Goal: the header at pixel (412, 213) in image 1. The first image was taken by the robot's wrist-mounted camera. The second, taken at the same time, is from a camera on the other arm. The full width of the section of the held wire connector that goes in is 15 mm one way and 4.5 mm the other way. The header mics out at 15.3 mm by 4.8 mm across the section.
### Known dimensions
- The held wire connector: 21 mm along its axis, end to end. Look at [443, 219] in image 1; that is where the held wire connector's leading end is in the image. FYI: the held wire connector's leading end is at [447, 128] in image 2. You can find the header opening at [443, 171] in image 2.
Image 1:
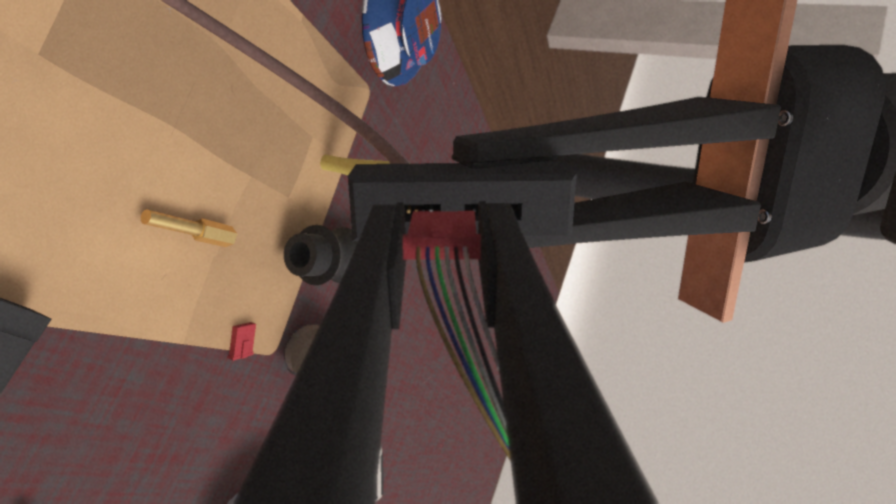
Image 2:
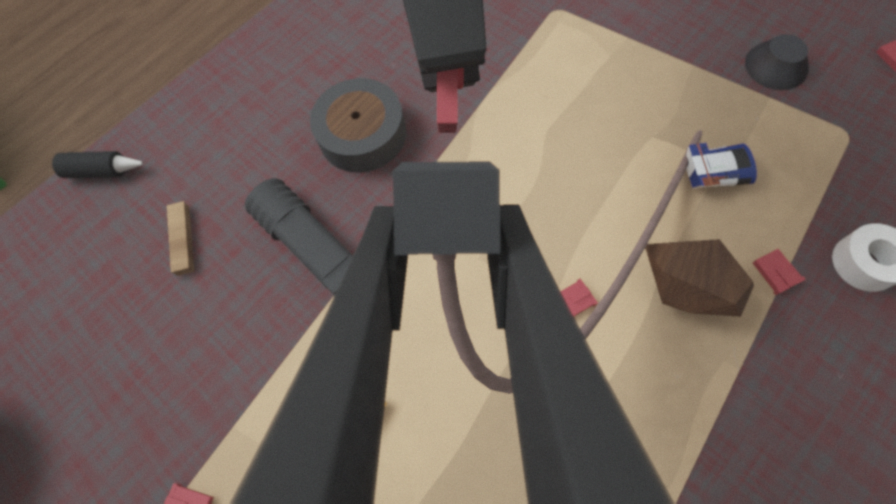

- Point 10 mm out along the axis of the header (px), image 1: [409, 225]
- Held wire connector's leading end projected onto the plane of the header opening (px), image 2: [447, 170]
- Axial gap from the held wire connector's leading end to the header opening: 9.5 mm

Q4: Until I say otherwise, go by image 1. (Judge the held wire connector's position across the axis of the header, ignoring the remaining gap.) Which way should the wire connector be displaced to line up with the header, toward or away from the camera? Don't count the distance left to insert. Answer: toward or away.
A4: away

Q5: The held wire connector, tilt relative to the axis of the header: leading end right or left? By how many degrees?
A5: 1 degree right
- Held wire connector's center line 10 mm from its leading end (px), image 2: [447, 84]
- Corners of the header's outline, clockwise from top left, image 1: [382, 204], [440, 204], [441, 221], [383, 222]

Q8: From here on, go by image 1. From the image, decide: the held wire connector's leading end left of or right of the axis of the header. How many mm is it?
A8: 8.3 mm right

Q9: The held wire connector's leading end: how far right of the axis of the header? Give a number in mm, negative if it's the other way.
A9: 8.3
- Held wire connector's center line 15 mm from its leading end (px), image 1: [442, 239]

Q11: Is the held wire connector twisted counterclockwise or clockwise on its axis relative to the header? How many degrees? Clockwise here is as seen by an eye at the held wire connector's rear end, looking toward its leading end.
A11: 0 degrees
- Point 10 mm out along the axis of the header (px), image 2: [442, 131]
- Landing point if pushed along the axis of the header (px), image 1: [443, 208]
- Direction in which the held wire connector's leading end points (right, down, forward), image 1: [0.02, -0.35, 0.94]

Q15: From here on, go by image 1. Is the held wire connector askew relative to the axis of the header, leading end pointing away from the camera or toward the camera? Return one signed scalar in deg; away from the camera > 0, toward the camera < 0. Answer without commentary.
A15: 1

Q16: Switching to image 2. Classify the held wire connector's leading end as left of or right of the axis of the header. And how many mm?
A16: 1.1 mm right
